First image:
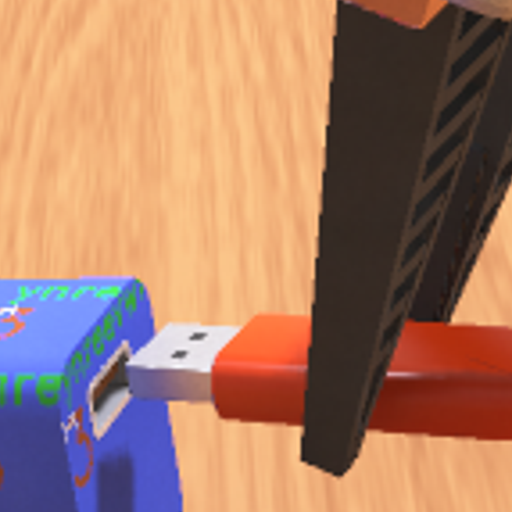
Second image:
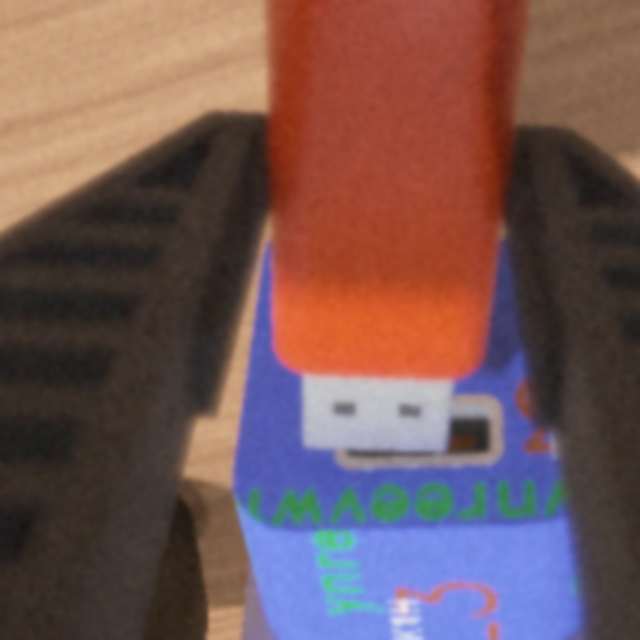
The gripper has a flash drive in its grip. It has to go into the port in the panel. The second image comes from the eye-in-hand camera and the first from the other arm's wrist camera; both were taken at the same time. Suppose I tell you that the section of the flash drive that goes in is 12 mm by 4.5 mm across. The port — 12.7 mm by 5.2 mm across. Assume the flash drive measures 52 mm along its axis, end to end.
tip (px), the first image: (148, 359)
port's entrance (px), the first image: (111, 389)
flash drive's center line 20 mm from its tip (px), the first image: (301, 369)
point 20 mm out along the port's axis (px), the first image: (270, 390)
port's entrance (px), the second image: (419, 431)
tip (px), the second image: (376, 428)
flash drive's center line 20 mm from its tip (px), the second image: (384, 270)
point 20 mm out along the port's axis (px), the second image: (403, 281)
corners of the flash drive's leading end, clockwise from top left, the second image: (307, 404), (446, 409), (446, 453), (303, 448)
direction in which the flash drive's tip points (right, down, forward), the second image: [-0.08, 0.77, 0.63]
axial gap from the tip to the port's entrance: 3.9 mm
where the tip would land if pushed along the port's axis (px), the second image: (379, 454)
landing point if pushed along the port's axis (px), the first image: (118, 359)
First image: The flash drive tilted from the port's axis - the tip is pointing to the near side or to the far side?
far side
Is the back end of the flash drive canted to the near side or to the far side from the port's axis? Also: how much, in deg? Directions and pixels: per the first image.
6° to the near side
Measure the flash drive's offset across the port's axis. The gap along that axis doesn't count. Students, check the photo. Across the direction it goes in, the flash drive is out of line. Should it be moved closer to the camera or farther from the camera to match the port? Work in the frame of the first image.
Closer
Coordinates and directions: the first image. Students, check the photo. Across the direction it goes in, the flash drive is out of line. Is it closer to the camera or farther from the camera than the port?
Farther
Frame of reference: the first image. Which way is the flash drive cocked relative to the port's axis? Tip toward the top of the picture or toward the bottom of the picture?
up
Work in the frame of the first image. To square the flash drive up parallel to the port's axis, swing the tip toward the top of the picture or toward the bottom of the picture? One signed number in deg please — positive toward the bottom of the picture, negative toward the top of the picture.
3
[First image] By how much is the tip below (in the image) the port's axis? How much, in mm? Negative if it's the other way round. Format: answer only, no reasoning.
-3.6
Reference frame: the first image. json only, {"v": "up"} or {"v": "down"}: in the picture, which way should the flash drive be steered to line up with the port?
{"v": "down"}
